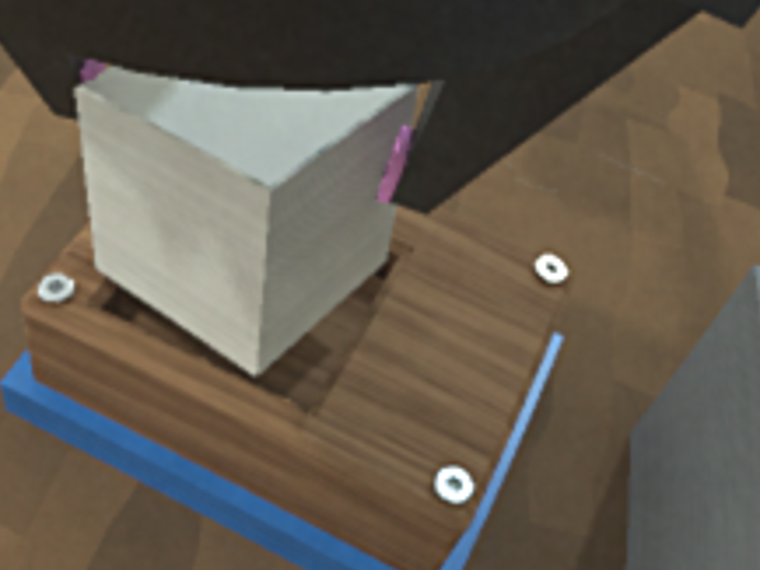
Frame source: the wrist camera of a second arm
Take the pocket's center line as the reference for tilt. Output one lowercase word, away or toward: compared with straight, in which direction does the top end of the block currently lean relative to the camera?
away
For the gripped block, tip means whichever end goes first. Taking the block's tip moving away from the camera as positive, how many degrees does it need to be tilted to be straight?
4°
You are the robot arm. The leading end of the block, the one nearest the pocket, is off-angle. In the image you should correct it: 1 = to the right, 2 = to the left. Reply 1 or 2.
2
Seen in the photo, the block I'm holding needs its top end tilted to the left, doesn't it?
No
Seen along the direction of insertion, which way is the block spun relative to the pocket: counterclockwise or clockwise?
It's spun clockwise.
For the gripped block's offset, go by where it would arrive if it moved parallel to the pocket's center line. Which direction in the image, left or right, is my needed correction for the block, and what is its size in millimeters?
Right, 3 mm
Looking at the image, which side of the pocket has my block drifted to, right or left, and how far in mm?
Left, 3 mm
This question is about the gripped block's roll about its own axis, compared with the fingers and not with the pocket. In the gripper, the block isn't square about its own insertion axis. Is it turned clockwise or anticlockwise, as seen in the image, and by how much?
clockwise, 27°
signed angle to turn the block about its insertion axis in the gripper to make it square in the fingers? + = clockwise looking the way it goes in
-27°
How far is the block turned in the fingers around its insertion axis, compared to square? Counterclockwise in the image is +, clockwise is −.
-27°
